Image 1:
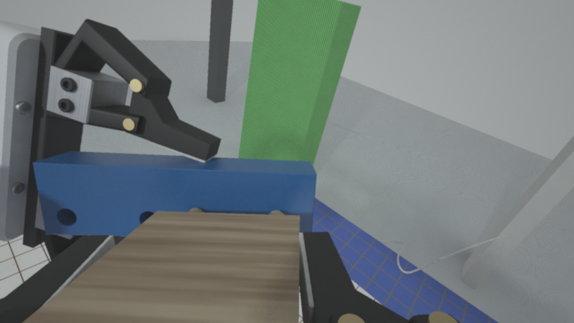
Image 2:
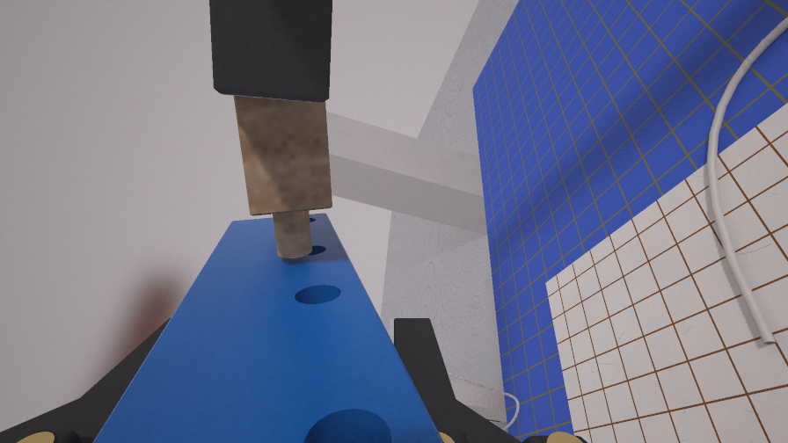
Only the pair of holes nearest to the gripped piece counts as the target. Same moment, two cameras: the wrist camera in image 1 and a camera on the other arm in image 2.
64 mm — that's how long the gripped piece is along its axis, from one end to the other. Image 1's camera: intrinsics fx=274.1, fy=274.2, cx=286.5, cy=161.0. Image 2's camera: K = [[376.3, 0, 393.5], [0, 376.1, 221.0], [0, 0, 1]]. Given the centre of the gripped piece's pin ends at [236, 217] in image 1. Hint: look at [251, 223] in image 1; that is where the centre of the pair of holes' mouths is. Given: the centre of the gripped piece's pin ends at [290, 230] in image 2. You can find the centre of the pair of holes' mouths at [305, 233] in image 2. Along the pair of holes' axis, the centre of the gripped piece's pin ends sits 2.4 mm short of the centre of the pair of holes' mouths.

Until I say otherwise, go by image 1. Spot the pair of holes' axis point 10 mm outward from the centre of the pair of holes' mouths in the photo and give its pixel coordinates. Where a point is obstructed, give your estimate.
[248, 236]
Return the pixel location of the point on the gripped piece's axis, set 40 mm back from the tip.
[196, 293]
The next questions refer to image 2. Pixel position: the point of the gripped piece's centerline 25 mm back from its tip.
[279, 120]
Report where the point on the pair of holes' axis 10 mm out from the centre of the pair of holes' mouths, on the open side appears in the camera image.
[302, 194]
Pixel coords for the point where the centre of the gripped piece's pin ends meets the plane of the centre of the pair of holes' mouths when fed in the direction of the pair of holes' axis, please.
[291, 240]
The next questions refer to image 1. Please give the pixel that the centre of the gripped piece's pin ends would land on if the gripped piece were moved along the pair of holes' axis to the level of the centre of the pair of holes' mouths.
[237, 214]
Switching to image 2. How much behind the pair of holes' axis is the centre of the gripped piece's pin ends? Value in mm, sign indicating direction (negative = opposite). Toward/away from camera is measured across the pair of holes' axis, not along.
-6
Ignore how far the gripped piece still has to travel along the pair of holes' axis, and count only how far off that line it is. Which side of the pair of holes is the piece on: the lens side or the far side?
the lens side
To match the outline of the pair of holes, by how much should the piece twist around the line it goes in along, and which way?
Clockwise, 2.4°.
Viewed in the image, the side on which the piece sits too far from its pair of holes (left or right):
Left
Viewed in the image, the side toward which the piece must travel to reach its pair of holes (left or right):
Right
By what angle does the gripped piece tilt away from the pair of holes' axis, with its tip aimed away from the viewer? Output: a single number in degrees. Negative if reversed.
4.8
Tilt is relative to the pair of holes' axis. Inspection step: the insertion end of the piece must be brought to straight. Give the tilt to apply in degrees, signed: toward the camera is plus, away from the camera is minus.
4.8°
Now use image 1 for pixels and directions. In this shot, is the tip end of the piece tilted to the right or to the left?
It's tilted to the right.
